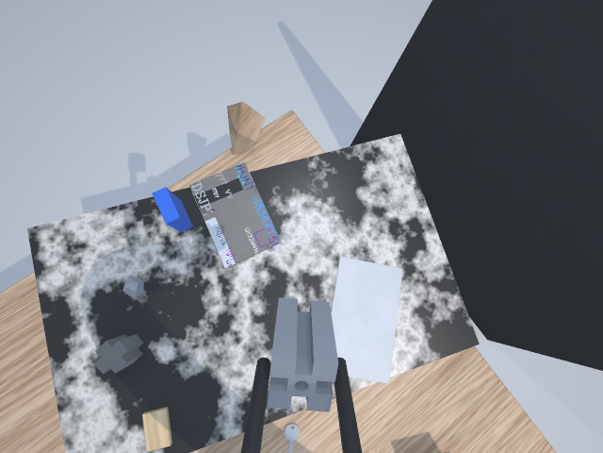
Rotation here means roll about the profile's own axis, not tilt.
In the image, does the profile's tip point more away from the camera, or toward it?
away
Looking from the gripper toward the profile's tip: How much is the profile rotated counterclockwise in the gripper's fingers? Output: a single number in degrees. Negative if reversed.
-6
